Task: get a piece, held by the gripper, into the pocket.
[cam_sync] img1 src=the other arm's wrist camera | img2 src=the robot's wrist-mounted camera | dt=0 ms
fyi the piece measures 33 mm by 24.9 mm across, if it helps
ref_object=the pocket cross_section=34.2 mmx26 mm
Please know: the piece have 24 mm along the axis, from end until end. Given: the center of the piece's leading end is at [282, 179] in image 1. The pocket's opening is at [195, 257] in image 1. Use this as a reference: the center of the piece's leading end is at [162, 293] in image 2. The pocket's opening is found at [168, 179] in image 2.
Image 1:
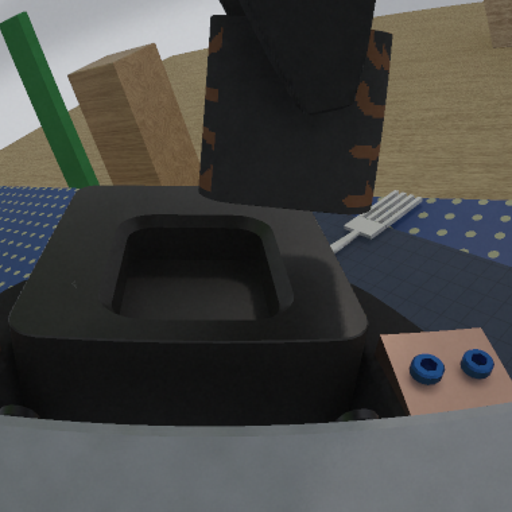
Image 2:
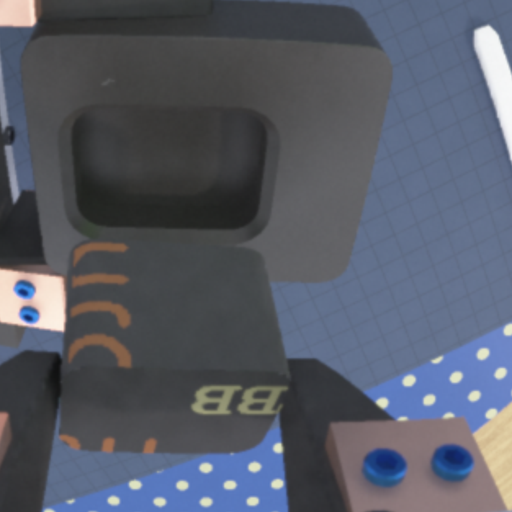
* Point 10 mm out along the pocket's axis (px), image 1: [196, 203]
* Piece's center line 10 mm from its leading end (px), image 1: [288, 118]
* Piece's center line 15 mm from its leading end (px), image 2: [167, 364]
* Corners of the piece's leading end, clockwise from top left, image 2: [69, 235], [272, 248], [238, 340], [64, 332]
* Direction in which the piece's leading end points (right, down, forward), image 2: [-0.04, -0.67, 0.74]
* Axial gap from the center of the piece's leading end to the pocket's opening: 15 mm
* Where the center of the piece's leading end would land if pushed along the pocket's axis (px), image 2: [164, 238]
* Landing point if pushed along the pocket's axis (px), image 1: [275, 259]

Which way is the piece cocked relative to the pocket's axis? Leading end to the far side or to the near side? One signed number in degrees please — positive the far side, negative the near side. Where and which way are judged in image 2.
-3.1

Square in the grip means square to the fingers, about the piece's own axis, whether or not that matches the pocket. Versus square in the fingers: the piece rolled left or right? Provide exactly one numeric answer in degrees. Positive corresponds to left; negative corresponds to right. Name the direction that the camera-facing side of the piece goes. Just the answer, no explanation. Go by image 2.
-7.4

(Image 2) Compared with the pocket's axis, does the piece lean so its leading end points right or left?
Left

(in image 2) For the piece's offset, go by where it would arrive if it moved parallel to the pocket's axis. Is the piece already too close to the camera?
No

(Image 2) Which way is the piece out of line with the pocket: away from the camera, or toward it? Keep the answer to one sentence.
It is out of line away from the camera.

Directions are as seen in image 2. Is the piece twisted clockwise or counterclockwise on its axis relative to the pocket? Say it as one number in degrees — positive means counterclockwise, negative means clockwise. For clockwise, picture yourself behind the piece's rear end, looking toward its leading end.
-7.3

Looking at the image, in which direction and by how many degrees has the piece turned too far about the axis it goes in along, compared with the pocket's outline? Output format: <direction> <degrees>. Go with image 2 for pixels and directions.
clockwise 7.3

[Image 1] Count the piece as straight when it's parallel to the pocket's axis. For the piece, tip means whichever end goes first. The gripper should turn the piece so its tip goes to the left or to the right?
So the tip goes to the right.
